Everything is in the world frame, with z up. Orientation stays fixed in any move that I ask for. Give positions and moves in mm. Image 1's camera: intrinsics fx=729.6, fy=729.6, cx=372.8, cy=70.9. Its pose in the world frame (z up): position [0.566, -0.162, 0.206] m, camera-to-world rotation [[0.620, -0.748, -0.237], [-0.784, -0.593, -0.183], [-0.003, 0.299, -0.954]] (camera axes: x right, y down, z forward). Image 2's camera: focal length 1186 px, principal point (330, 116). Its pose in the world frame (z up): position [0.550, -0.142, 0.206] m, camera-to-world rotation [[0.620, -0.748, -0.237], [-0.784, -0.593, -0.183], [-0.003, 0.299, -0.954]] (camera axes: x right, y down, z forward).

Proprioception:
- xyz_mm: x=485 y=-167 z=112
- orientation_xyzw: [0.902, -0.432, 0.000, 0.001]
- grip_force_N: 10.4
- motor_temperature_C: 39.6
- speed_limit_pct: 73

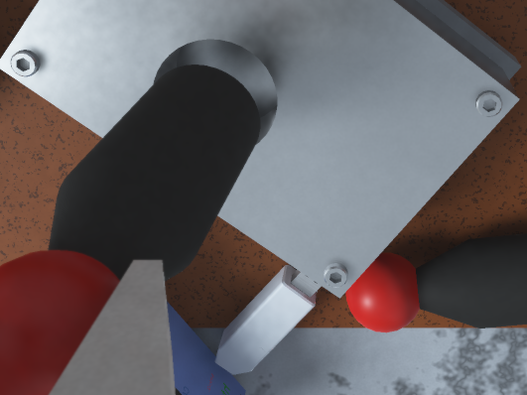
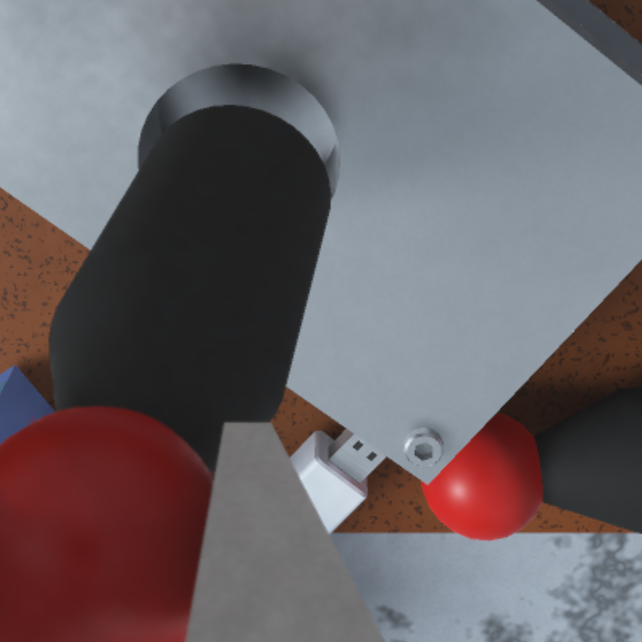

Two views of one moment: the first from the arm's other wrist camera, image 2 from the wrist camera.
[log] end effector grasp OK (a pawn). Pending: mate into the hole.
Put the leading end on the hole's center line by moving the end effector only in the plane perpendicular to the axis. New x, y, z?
x=483 y=-167 z=112

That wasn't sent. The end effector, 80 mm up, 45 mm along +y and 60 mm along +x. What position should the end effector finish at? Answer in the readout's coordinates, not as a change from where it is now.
x=545 y=-122 z=192

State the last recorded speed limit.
73%
